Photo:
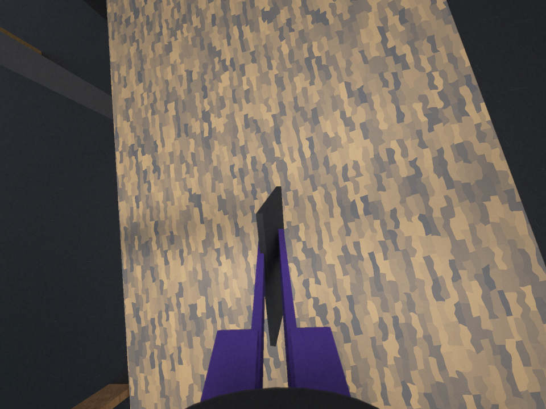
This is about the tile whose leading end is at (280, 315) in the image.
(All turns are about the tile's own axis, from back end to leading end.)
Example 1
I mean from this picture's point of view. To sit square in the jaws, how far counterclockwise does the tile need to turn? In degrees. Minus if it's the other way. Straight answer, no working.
14
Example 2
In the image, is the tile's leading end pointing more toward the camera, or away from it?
away
